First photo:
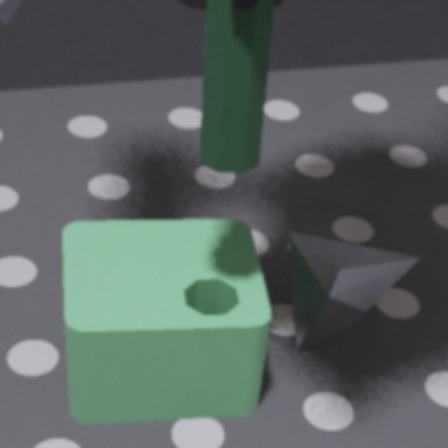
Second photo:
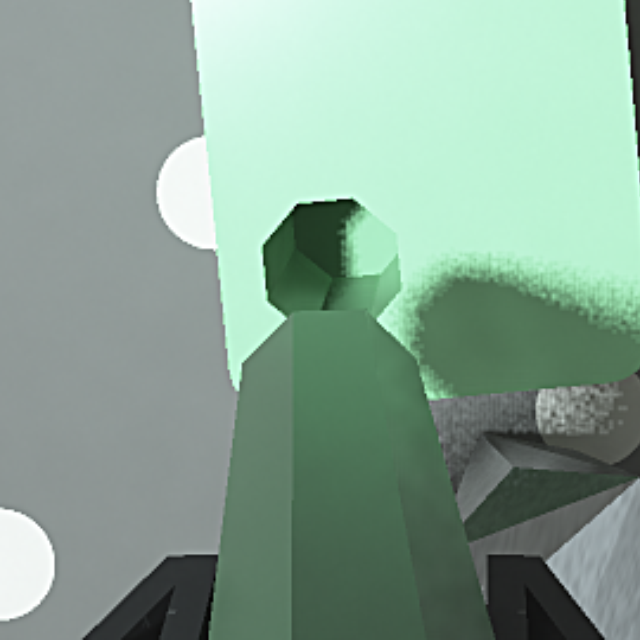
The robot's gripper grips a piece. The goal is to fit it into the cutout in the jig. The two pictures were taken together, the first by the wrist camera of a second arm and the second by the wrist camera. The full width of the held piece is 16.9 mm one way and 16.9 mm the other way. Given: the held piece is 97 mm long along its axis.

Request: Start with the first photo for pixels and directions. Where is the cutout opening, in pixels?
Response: (211, 296)
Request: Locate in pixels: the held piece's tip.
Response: (229, 158)
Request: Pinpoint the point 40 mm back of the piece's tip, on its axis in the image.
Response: (238, 20)
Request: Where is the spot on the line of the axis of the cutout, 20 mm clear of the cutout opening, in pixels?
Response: (215, 248)
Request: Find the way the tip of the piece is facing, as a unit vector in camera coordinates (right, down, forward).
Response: [-0.08, 0.76, 0.65]
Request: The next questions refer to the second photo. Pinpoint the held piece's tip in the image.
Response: (329, 396)
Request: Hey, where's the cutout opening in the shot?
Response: (331, 267)
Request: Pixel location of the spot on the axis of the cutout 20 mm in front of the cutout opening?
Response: (317, 305)
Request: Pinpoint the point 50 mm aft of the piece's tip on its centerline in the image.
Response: (345, 604)
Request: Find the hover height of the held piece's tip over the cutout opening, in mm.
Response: 49.7 mm
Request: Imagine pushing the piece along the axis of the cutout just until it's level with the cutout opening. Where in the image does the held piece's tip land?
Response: (363, 281)
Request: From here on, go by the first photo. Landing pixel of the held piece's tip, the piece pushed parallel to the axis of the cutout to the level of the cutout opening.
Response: (216, 288)
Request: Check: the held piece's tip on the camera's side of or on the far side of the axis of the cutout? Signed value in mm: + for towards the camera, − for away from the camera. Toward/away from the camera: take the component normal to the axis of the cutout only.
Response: -4.2
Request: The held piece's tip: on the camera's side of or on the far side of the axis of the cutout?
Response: Far side
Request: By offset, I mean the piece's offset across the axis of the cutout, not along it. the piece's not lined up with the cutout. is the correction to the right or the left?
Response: to the left
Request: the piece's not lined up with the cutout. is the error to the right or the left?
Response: to the right
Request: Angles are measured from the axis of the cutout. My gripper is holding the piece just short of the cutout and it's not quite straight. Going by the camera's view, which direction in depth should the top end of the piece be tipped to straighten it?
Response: Toward the camera
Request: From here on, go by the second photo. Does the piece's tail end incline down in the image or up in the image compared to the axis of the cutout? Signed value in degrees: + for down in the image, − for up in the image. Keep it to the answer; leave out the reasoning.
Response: -1
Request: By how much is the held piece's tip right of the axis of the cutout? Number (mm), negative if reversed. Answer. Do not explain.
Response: 4.0
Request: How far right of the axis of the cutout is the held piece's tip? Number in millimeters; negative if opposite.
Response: 4.0
